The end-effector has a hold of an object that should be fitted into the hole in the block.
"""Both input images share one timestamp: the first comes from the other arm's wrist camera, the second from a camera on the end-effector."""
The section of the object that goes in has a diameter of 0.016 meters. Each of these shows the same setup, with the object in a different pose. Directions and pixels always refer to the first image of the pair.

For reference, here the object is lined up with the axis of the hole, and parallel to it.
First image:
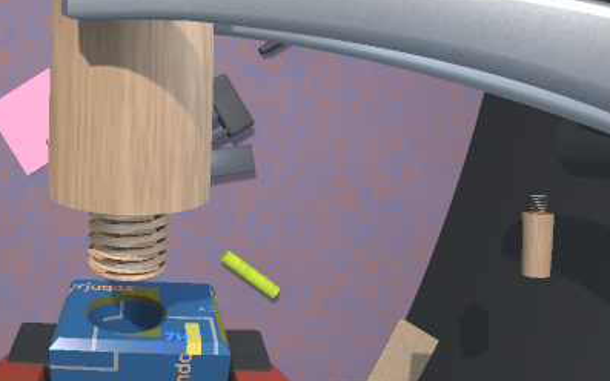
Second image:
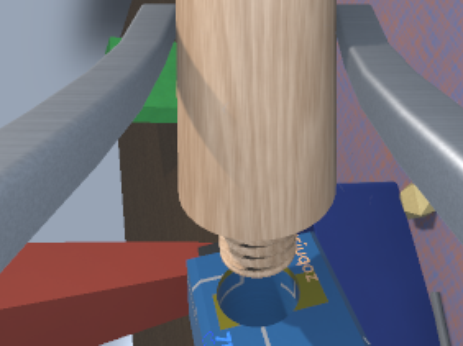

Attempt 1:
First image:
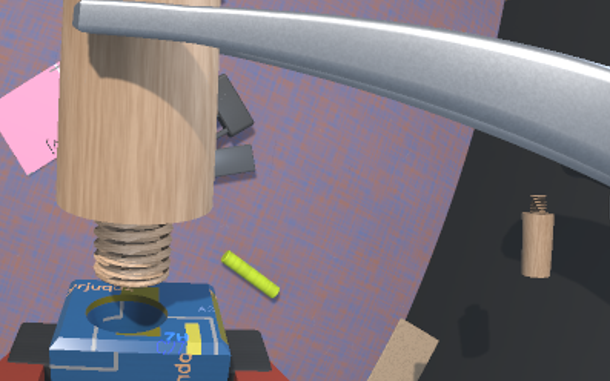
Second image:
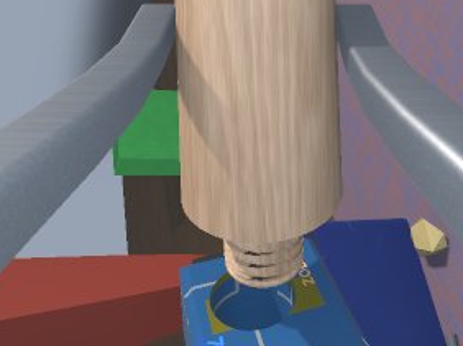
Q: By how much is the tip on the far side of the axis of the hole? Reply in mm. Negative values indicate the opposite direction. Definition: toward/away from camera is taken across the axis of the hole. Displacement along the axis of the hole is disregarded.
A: 2.4
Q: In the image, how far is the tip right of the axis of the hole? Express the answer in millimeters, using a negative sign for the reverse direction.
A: 0.9
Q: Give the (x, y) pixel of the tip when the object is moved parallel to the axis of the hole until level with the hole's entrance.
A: (130, 307)

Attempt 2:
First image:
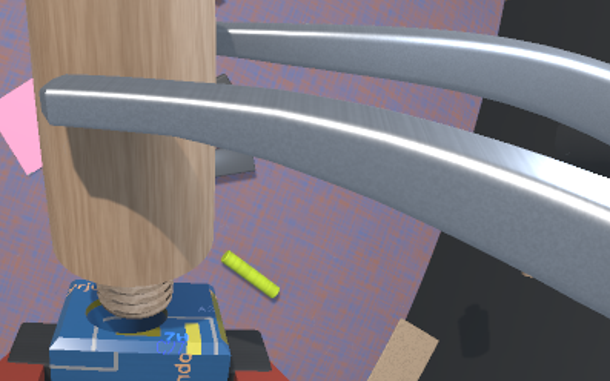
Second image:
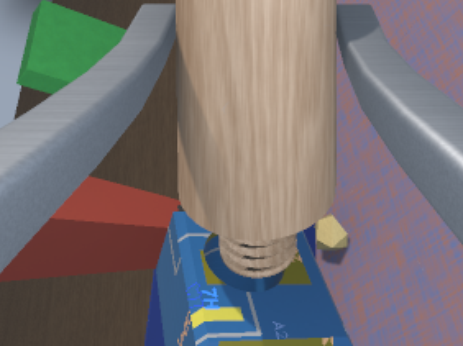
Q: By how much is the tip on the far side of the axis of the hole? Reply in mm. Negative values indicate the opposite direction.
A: 1.3
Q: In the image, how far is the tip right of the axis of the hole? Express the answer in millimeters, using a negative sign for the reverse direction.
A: 1.8
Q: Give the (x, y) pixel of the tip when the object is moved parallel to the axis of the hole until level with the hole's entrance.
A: (135, 309)

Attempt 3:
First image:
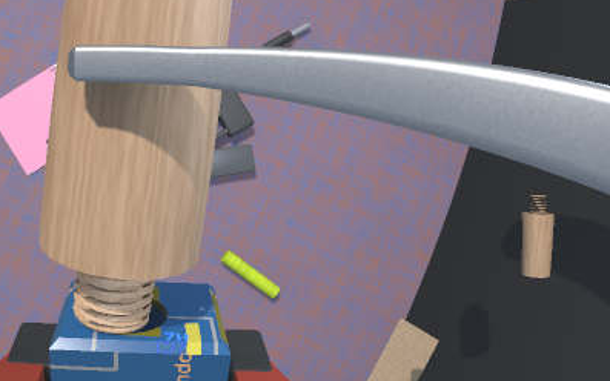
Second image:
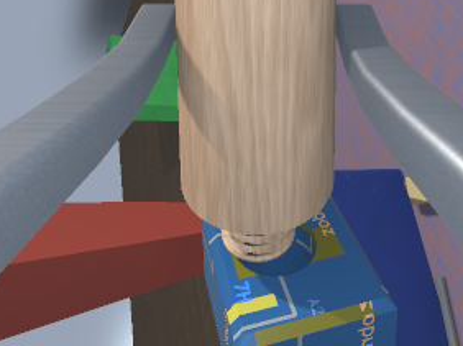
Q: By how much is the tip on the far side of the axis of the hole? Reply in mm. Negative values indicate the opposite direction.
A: -2.6
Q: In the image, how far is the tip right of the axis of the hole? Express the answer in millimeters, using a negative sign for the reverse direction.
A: -3.2
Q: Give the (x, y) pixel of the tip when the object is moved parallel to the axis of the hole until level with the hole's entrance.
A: (111, 318)

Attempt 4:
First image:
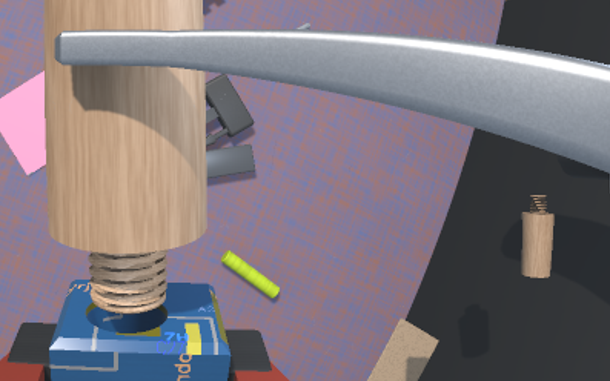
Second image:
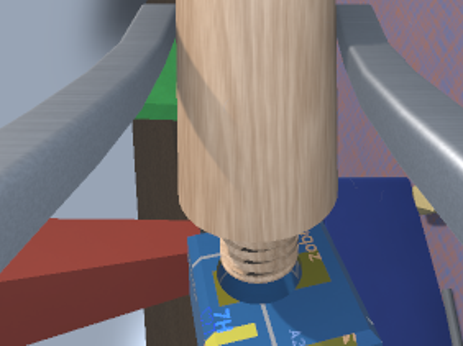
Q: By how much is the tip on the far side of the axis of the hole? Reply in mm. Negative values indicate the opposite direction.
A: -0.1
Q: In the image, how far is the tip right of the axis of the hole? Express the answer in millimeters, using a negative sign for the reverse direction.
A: 0.4
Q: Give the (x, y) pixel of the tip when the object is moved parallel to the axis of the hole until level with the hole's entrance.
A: (128, 312)

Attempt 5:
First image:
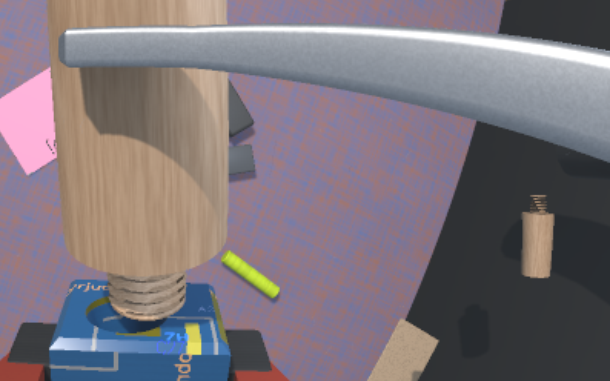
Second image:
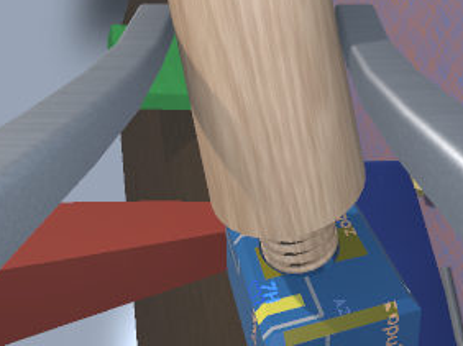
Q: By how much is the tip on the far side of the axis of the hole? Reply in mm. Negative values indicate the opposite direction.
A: -1.2
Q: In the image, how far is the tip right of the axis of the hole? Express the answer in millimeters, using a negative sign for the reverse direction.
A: 4.2
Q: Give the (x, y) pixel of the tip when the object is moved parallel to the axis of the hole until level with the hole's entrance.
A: (147, 315)
